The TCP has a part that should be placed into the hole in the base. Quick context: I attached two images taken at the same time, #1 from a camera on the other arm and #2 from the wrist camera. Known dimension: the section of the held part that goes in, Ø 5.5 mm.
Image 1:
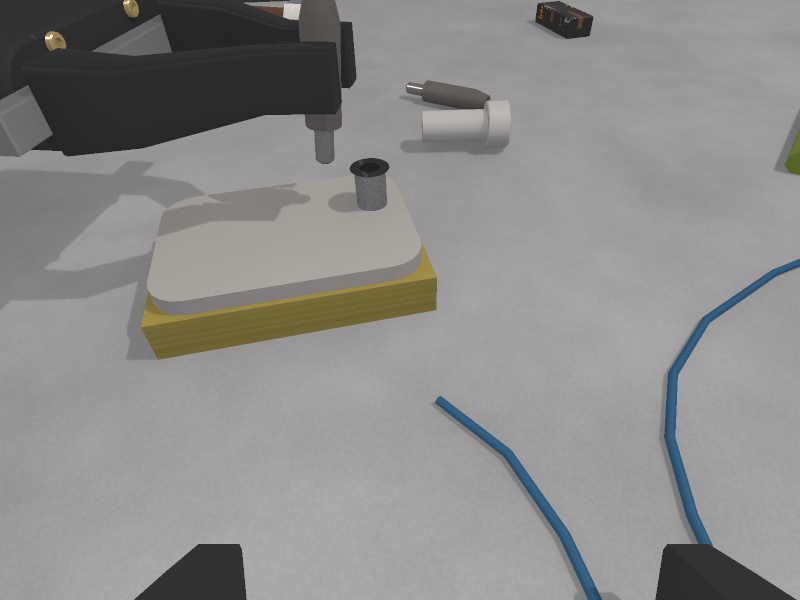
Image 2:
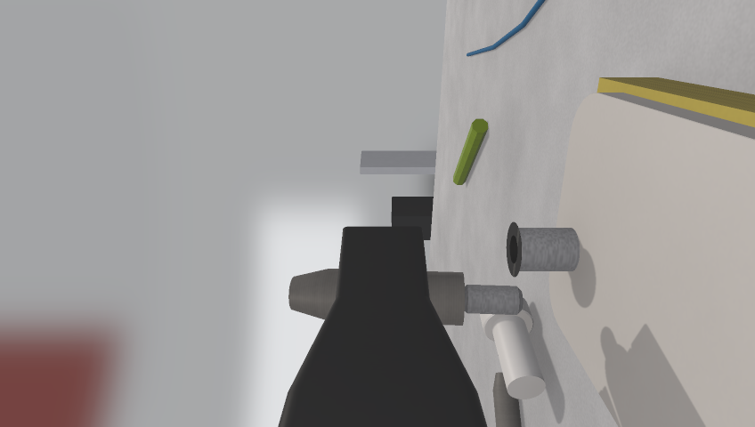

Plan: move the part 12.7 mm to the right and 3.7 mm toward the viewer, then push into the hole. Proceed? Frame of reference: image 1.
No. Tilt the part's back end 5 degrees to the left, pivoting on its tip. Then make that move, and slide it straight in.

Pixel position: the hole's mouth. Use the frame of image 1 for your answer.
(369, 167)

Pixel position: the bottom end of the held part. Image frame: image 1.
(325, 161)

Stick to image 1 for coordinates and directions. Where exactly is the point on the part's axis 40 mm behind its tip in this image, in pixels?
(318, 7)

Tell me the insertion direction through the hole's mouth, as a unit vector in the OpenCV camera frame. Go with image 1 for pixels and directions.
[0.03, 0.74, 0.67]

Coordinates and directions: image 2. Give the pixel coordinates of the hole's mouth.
(513, 249)

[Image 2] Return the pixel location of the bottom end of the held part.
(520, 300)

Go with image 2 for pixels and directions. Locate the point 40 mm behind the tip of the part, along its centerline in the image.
(314, 293)

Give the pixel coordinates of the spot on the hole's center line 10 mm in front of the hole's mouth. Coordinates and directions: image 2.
(466, 249)

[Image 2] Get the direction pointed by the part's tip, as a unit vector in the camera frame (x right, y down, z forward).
[1.00, 0.02, -0.09]

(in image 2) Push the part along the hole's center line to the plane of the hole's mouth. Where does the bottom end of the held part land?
(527, 300)

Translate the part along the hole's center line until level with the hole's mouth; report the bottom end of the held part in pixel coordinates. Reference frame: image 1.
(325, 165)

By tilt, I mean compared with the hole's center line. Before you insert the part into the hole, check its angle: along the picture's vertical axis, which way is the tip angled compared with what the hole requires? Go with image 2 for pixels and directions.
Down

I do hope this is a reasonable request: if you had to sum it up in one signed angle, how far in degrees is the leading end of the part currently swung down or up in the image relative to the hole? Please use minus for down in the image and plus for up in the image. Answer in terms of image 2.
-2°
